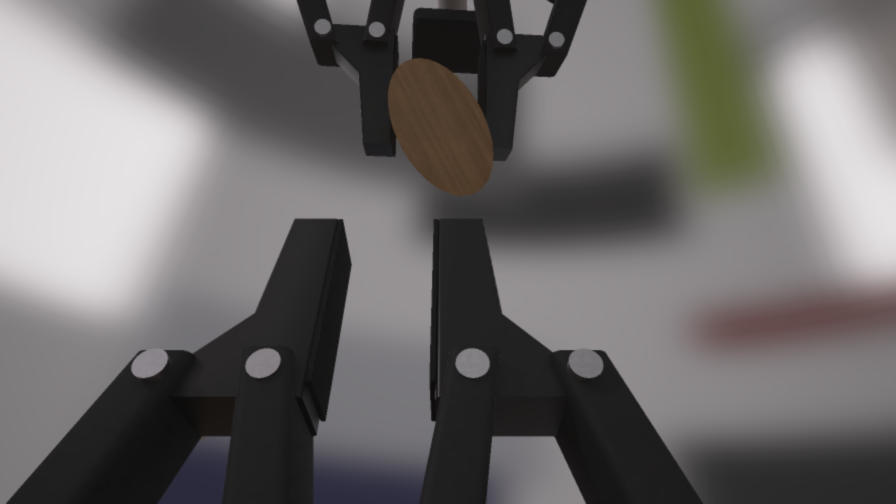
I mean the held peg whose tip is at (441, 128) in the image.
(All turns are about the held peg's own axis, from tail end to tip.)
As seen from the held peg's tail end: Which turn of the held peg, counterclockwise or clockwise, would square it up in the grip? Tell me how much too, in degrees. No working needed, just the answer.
32 degrees counterclockwise
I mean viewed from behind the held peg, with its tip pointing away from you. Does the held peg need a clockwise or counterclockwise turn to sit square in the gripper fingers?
counterclockwise
